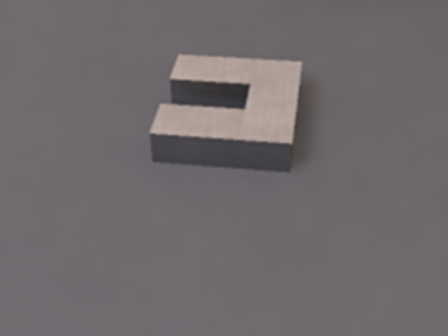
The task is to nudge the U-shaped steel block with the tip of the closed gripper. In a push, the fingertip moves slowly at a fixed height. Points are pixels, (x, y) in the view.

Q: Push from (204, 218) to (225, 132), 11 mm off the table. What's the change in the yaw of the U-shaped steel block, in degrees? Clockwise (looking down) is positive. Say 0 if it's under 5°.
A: 0
